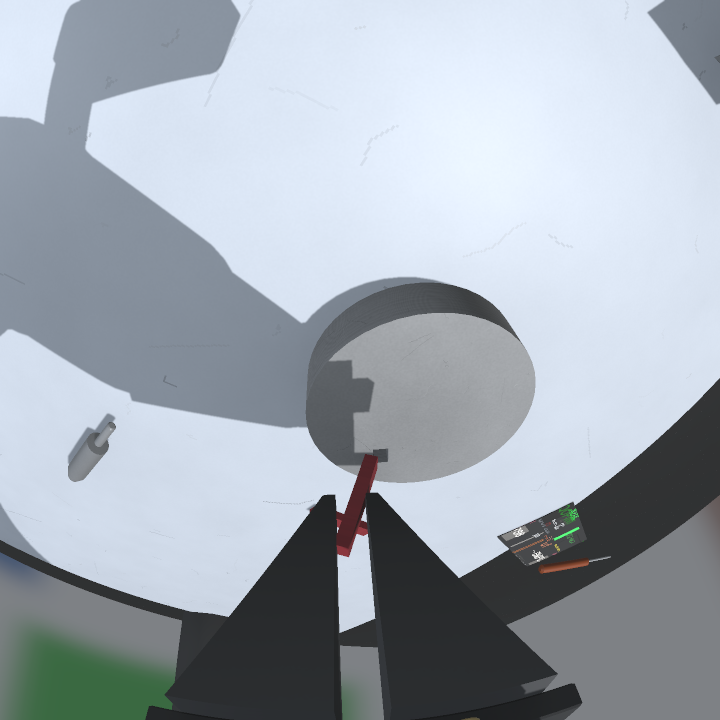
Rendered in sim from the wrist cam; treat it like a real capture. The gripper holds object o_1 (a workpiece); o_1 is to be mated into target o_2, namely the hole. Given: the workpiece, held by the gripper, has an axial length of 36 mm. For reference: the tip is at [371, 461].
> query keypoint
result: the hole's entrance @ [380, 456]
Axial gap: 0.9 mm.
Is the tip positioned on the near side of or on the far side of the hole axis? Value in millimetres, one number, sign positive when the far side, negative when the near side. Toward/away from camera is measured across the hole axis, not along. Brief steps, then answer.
Tip at [371, 461], hole at [380, 456]
Gap along the axis ≈ 0.9 mm
Pushed straight in, it lands at [371, 459]
Its miss has a component of 1.9 px to the far side
Scale that way ≈ 1.71 px/mm
Offset = 1.9 / 1.71 = 1.1 mm
=> +1.1

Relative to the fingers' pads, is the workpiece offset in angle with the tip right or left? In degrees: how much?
Right, 19 degrees

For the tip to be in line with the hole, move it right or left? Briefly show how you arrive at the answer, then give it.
Tip at [371, 461], hole at [380, 456]
Gap along the axis ≈ 0.9 mm
Pushed straight in, it lands at [371, 459]
Its miss has a component of 9.8 px left
Scale that way ≈ 2.83 px/mm
Offset = 9.8 / 2.83 = 3.5 mm
=> Right

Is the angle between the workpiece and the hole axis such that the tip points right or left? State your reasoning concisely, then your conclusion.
Tip at [371, 461]
30 mm back along its center line: [346, 534]
If it were straight, that would be at [379, 536]
The difference has a component of 32.1 px left
At about 3.26 px/mm, that's 32.1 / 3.26 = 9.8 mm
Its back end leans asin(9.8 / 30) = 19° that way, so its tip points right
=> Right

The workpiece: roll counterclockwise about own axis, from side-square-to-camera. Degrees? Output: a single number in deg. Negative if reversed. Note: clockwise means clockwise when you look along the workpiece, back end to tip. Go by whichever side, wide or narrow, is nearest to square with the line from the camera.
+10

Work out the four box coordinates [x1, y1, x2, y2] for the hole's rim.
[373, 448, 388, 463]

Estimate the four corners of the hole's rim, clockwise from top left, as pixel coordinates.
[373, 449], [388, 448], [387, 461], [373, 463]

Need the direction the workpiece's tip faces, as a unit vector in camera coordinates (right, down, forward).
[0.28, -0.61, 0.75]

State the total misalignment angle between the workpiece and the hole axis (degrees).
19 degrees
